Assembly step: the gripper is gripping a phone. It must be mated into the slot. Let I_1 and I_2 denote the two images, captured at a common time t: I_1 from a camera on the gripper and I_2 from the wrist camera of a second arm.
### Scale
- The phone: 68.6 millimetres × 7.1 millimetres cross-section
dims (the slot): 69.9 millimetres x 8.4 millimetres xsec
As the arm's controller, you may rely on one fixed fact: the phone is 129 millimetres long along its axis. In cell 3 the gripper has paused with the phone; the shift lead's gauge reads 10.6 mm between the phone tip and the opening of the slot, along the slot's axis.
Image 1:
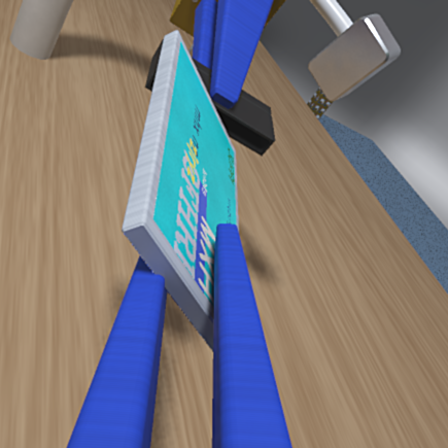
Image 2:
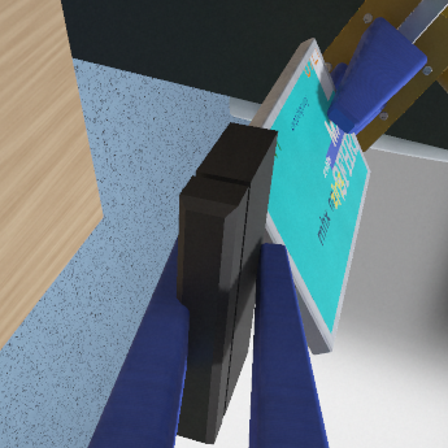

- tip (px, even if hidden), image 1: x=203, y=98
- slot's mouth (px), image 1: x=212, y=115
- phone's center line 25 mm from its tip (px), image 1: x=201, y=125
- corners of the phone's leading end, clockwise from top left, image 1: x=165, y=36, x=177, y=30, x=234, y=151, x=224, y=155
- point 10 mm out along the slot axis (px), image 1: x=212, y=125
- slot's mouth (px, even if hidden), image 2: x=240, y=250
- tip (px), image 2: x=277, y=270
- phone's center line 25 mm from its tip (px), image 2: x=293, y=227
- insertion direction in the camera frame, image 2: [-0.30, 0.57, -0.76]
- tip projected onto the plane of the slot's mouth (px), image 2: x=270, y=291
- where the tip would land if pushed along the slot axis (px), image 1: x=203, y=88
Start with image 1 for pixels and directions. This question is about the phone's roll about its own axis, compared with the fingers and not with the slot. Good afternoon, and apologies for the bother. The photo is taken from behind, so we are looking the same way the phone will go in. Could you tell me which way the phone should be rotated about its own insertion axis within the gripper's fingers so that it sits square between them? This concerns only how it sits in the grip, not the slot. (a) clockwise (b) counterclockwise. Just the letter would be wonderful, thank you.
a
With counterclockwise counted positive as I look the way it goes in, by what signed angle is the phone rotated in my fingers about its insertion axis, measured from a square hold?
28°
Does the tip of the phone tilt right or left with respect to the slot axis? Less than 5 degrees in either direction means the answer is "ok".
ok
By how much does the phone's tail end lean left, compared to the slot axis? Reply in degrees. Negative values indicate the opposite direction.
0
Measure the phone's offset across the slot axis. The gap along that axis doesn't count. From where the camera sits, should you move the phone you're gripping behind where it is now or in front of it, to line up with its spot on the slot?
Behind
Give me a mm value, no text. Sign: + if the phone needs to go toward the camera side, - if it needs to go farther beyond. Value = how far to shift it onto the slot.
-14.3
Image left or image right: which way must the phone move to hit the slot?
Image right
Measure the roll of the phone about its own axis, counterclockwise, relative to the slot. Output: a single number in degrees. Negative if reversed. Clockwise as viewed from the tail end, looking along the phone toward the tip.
-33
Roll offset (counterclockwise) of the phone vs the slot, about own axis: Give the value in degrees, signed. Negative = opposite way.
-33
